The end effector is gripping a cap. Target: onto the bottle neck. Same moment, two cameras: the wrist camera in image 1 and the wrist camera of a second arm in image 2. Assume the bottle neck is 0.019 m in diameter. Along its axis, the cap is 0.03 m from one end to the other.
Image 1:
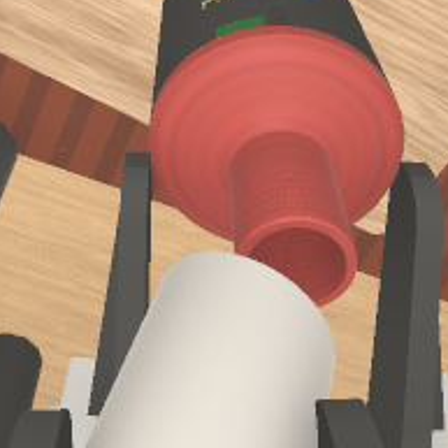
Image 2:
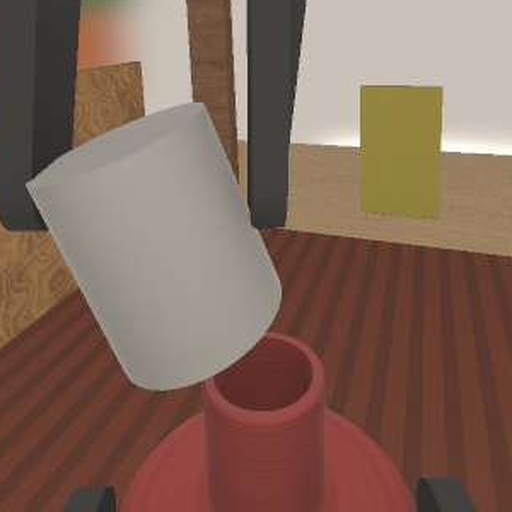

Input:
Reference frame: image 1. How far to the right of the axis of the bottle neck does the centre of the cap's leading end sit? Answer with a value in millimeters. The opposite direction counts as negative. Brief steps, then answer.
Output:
Leading end at (243, 323), bottle neck at (296, 267)
Gap along the axis ≈ 9.4 mm
Pushed straight on, it lands at (239, 266)
Its miss has a component of 56.3 px left
Scale that way ≈ 6.45 px/mm
Offset = 56.3 / 6.45 = 8.7 mm
=> -8.7
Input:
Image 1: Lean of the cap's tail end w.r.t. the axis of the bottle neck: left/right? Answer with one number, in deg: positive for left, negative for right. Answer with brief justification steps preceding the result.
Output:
Leading end at (243, 323)
10 mm back along its center line: (222, 394)
If it were straight, that would be at (249, 398)
The difference has a component of 26.9 px left
At about 7.84 px/mm, that's 26.9 / 7.84 = 3.4 mm
Its tail end leans asin(3.4 / 10) = 20° that way, so its leading end points right
=> +20
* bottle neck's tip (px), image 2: (263, 370)
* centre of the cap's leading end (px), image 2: (203, 318)
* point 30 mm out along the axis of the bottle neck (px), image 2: (258, 187)
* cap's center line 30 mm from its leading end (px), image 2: (120, 142)
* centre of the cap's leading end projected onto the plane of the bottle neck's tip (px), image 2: (206, 373)
